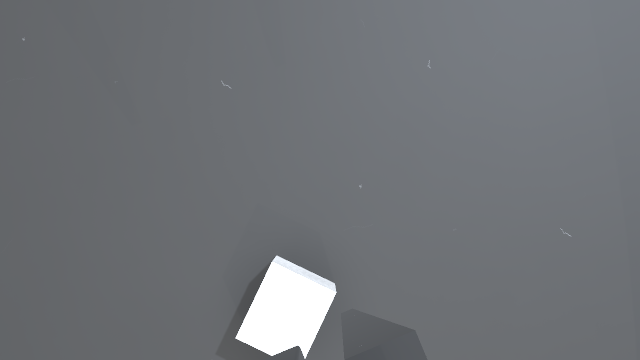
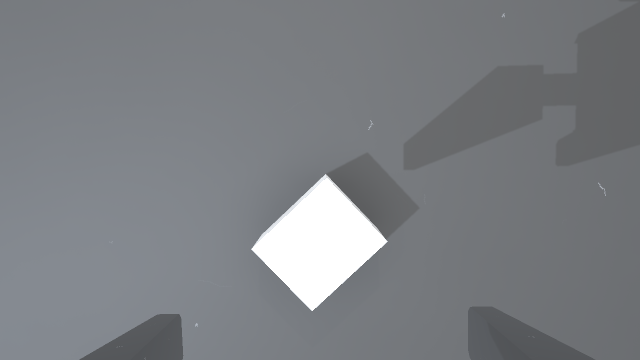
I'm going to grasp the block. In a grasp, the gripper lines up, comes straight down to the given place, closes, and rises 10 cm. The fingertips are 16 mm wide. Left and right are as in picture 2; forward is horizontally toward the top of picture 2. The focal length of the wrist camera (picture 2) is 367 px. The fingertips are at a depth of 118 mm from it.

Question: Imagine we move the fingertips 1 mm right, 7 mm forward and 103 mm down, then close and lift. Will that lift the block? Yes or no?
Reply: No

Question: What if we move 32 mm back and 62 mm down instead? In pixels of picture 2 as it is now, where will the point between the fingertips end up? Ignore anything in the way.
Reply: (323, 334)

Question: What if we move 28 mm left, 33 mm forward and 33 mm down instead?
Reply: (255, 214)

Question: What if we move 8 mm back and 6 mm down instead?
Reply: (324, 346)

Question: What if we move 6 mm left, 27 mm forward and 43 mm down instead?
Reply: (310, 224)
